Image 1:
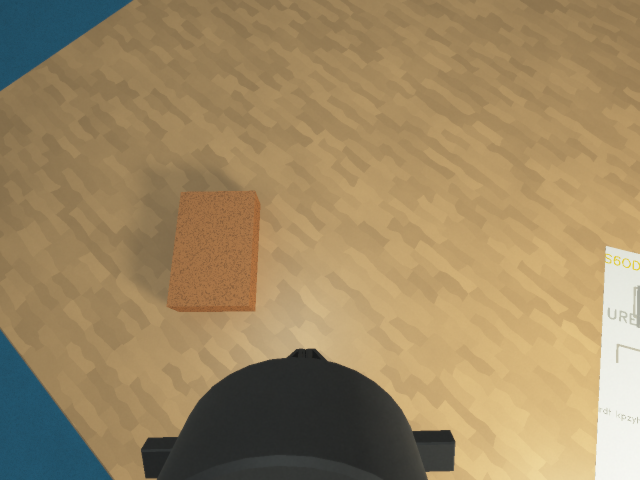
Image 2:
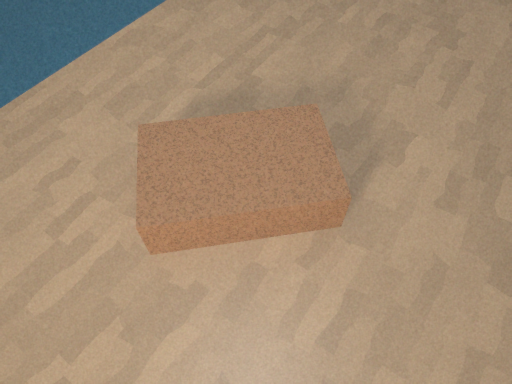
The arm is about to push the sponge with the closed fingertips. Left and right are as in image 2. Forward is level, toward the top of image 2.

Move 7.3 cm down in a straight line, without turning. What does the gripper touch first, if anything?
Nothing
